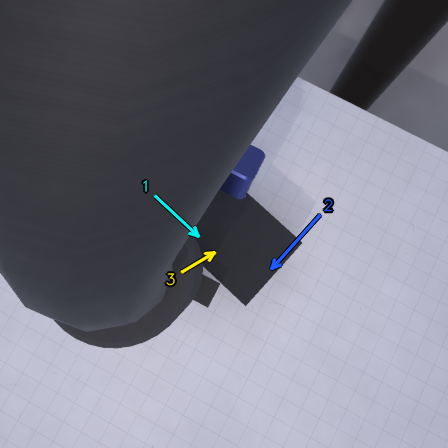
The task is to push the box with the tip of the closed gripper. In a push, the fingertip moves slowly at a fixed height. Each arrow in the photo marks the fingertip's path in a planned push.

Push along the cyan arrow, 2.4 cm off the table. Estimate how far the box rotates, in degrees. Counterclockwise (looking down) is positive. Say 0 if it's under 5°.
20
